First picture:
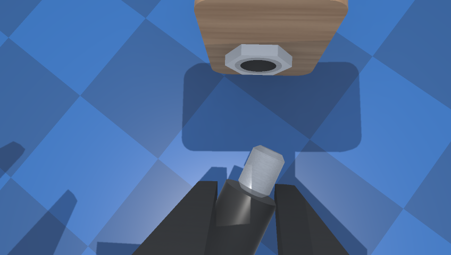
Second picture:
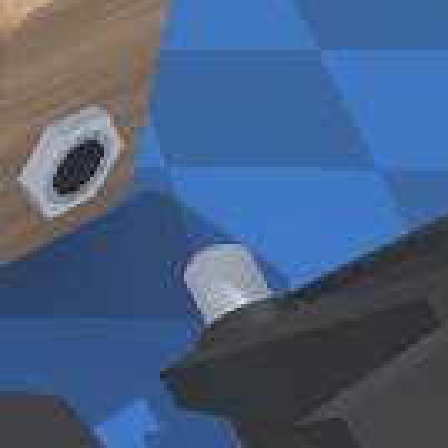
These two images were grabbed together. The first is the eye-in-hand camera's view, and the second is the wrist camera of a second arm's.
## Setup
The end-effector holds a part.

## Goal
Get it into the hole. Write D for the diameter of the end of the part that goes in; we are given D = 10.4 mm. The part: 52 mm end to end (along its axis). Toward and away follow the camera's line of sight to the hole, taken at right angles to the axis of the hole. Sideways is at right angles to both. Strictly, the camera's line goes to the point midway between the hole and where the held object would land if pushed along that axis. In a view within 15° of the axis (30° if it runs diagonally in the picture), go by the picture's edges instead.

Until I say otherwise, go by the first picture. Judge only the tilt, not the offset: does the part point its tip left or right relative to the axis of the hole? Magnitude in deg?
23° right

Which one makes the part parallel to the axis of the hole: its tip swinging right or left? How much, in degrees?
23° left

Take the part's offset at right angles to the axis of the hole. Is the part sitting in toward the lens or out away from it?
out

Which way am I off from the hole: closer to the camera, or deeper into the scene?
Deeper into the scene.

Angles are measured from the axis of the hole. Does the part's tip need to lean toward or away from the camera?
It needs to lean away from the camera.

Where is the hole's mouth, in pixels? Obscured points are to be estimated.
(258,66)

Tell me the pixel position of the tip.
(271,150)

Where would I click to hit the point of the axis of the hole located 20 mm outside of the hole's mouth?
(256,130)

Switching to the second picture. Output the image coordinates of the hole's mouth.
(78,167)

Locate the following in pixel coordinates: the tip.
(212,258)

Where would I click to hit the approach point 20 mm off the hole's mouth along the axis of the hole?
(169,236)

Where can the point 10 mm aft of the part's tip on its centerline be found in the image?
(239,310)

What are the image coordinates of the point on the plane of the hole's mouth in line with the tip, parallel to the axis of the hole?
(96,171)

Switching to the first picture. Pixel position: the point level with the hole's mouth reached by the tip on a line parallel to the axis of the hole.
(273,69)
